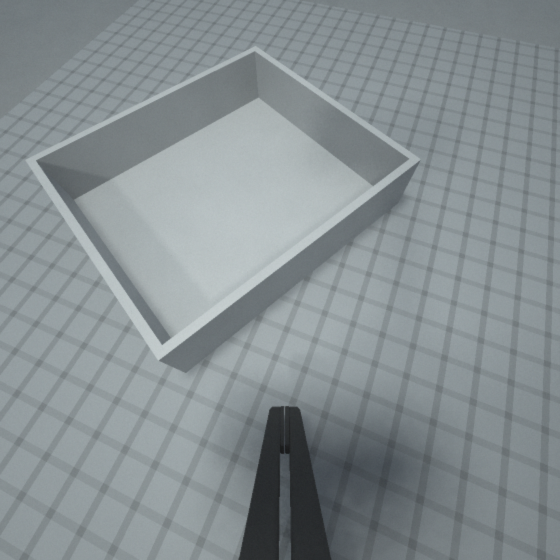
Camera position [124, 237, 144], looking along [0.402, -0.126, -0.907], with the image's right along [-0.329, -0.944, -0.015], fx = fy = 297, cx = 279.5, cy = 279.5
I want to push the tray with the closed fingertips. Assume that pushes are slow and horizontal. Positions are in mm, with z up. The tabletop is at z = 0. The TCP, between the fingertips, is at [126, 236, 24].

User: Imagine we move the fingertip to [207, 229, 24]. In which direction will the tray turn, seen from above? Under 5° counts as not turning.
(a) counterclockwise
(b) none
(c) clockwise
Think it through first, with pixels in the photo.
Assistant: The push goes from [284, 409] to [241, 232].
In the photo, it goes mostly up.
The center of mass is at [228, 191]. Projected to the push's height, it's at [223, 173].
The push's line passes through the center of mass.
Pushing up, through the center of mass, slides it with almost no turn.
Answer: b

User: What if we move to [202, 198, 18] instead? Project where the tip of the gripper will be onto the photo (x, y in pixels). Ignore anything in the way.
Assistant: [304, 230]

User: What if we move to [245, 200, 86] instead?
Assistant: [268, 26]

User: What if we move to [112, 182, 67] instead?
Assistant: [514, 384]

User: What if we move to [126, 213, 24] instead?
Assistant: [342, 388]

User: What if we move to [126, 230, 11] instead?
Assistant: [299, 405]

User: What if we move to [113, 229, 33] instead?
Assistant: [317, 441]

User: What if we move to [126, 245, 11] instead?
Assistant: [264, 418]
